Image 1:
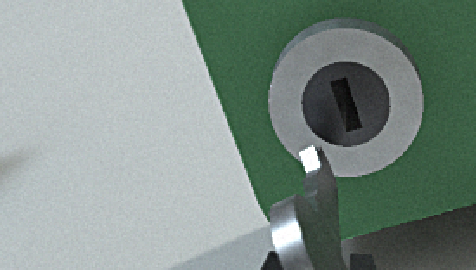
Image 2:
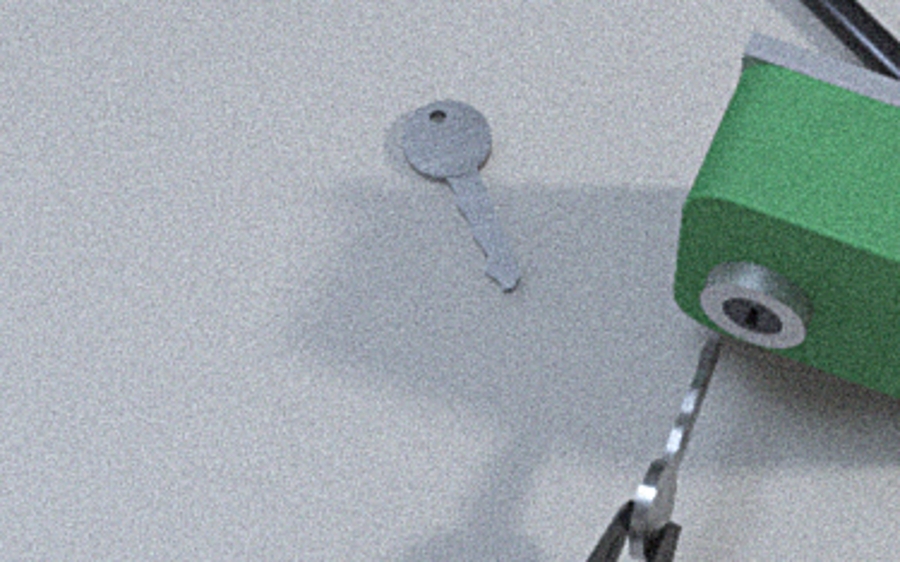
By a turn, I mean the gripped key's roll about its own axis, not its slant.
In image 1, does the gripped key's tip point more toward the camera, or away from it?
away

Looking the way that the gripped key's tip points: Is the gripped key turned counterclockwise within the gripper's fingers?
yes
